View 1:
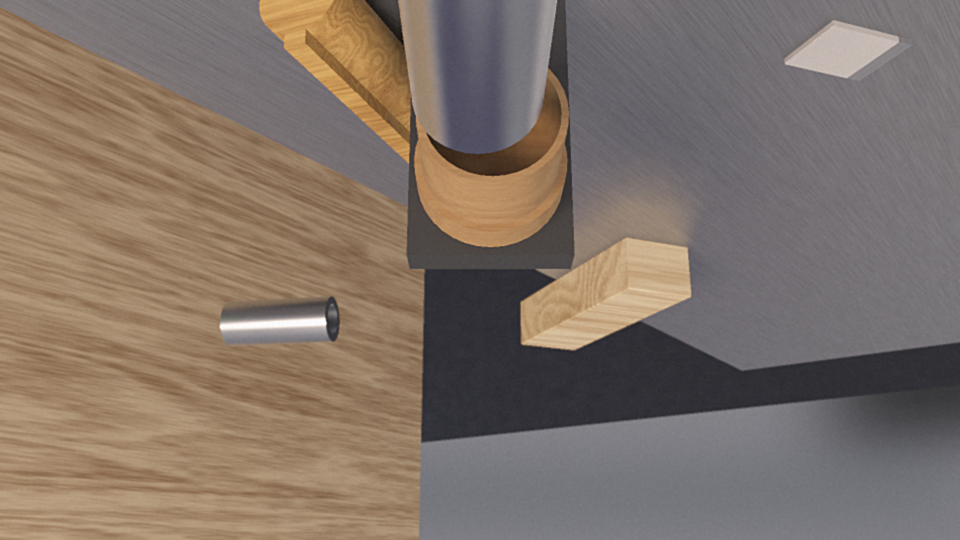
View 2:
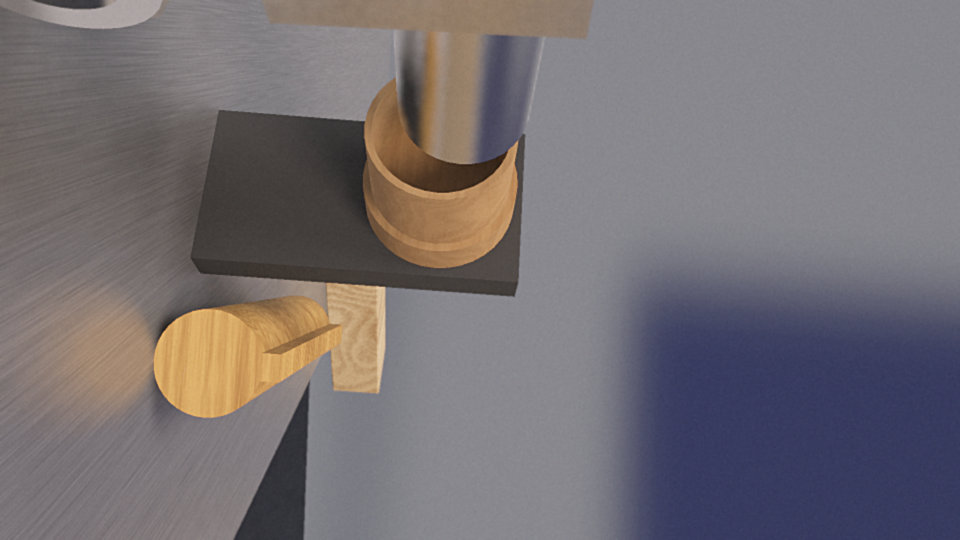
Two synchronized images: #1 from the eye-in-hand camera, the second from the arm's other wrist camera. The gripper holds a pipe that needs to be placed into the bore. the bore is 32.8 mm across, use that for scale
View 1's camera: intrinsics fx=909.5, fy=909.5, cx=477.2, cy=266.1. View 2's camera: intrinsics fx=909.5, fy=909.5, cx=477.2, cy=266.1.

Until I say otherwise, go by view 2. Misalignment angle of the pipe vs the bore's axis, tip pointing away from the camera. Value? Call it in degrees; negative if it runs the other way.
0

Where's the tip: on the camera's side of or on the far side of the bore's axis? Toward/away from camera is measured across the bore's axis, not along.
camera's side
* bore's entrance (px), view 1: (492,112)
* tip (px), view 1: (477,94)
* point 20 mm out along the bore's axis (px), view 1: (493,67)
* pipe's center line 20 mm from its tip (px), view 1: (477,42)
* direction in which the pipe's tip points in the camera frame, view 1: [0.00, 0.33, 0.95]
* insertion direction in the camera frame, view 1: [0.00, 0.33, 0.95]
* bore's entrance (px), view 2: (441,129)
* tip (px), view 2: (464,105)
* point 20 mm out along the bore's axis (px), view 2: (443,82)
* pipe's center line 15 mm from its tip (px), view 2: (466,65)
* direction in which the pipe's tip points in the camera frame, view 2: [-0.05, 0.37, 0.93]
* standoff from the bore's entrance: 17.0 mm
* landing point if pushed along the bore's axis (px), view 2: (461,144)
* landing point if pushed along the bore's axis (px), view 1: (477,130)

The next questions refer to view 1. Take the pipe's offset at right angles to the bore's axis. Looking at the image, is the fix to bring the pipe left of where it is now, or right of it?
The fix is to bring it right.

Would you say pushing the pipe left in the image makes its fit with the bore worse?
Yes

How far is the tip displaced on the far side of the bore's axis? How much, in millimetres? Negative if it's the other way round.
-4.8

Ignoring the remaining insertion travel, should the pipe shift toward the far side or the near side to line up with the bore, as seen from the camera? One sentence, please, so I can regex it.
It should shift toward the far side.
